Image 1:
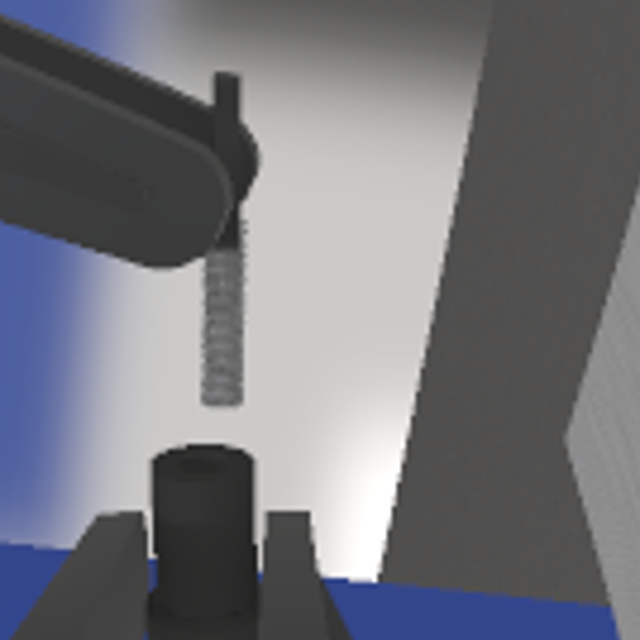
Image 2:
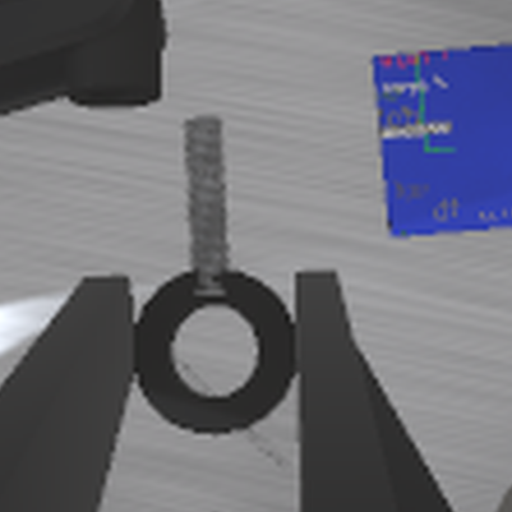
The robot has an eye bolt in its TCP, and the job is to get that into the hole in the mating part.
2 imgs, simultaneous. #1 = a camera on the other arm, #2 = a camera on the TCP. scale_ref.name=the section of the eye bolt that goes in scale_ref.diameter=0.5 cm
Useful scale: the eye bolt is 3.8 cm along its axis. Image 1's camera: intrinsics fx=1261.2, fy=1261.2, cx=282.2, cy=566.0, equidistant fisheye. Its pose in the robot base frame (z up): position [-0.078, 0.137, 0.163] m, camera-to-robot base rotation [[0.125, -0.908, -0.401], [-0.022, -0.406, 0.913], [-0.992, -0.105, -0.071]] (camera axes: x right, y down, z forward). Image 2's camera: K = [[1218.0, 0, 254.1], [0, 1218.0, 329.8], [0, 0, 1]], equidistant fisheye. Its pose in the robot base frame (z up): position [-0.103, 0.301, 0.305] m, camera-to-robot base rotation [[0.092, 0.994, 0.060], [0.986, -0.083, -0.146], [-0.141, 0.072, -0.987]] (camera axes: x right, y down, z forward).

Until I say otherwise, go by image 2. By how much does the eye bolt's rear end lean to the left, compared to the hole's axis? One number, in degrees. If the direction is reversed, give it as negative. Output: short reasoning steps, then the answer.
Leading end at (203, 119)
30 mm back along its center line: (215, 369)
If it were straight, that would be at (209, 369)
The difference has a component of 6.3 px to the right
At about 8.47 px/mm, that's 6.3 / 8.47 = 0.7 mm
Its rear end leans asin(0.7 / 30) = 1° that way, so its leading end points to the left
Answer: -1
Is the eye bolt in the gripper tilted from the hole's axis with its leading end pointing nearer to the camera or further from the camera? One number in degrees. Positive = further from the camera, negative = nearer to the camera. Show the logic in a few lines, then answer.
If it were straight, the eye bolt would be seen about 76° from end-on
It's seen about 78° from end-on
Its rear end leans 78 - 76 = 2° further from the camera, so its leading end points nearer to the camera
Answer: -2
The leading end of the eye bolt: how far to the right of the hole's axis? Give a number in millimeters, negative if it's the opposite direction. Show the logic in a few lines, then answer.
Leading end at (203, 119), hole at (114, 97)
Gap along the axis ≈ 3.1 mm
Pushed straight in, it lands at (202, 94)
Its miss has a component of 88.4 px to the right
Scale that way ≈ 8.27 px/mm
Offset = 88.4 / 8.27 = 10.7 mm
Answer: 10.7
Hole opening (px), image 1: (202, 462)
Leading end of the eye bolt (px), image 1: (222, 403)
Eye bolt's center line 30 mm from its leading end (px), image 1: (226, 142)
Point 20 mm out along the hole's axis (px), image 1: (197, 282)
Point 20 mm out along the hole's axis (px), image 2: (116, 260)
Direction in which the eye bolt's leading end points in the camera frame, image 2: [-0.05, -1.00, 0.03]
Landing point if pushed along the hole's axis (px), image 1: (222, 428)
